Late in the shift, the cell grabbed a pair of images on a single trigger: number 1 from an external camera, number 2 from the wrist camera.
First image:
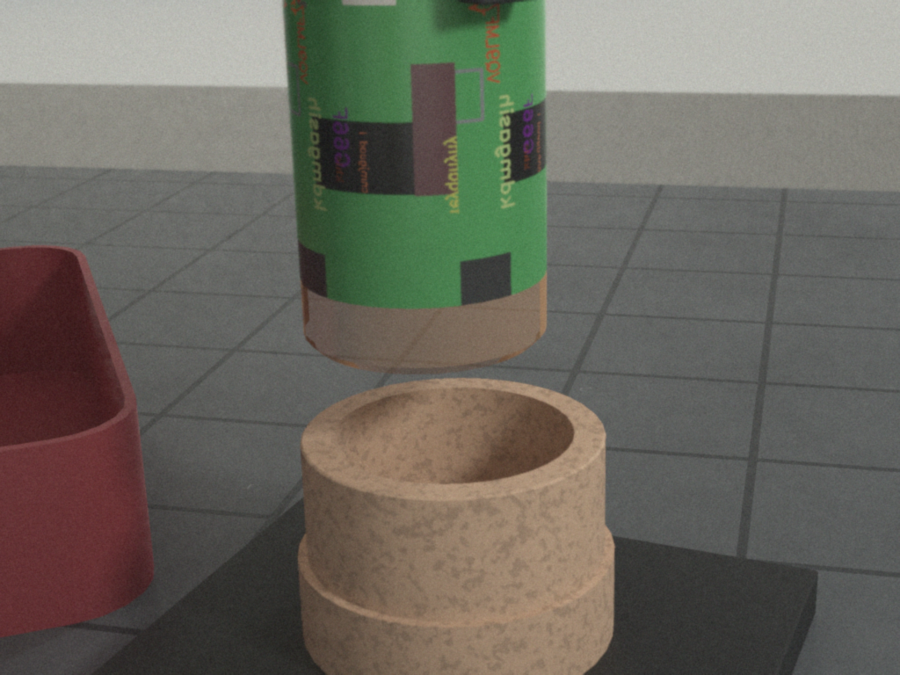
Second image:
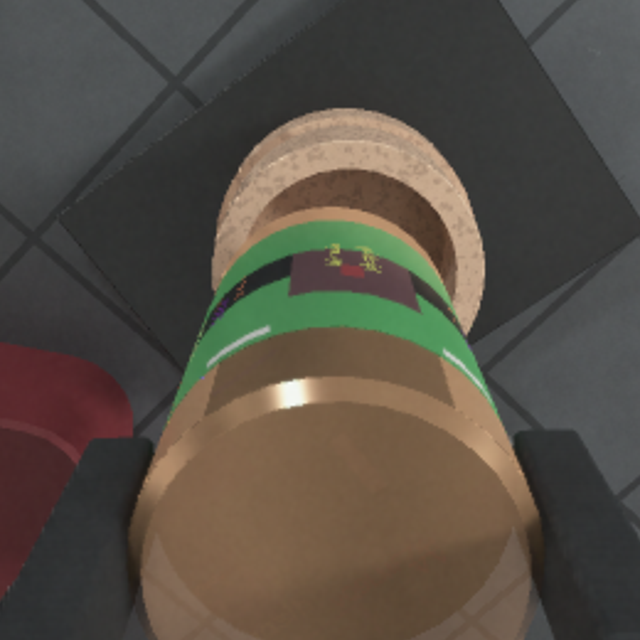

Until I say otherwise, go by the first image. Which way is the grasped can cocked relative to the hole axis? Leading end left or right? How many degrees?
0.0 degrees
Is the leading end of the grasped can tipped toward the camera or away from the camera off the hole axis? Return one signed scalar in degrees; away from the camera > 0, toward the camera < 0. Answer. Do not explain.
0.0
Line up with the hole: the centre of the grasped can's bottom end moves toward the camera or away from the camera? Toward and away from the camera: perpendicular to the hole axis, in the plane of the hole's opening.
Toward
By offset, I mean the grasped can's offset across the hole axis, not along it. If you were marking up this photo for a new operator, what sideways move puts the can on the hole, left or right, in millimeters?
Right, 4.8 mm
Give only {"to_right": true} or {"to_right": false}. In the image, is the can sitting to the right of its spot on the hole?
{"to_right": false}
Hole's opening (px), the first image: (452, 432)
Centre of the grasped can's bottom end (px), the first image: (425, 334)
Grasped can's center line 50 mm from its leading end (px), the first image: (416, 80)
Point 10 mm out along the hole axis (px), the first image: (451, 385)
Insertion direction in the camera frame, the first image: [0.03, 0.94, 0.33]
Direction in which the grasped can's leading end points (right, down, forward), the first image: [0.03, 0.94, 0.33]
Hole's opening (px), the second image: (348, 276)
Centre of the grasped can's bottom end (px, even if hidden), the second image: (330, 319)
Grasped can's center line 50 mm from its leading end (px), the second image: (332, 427)
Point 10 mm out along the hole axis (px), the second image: (349, 289)
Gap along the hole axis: 20.0 mm
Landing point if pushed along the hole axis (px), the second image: (330, 289)
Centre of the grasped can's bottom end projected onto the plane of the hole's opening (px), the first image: (428, 428)
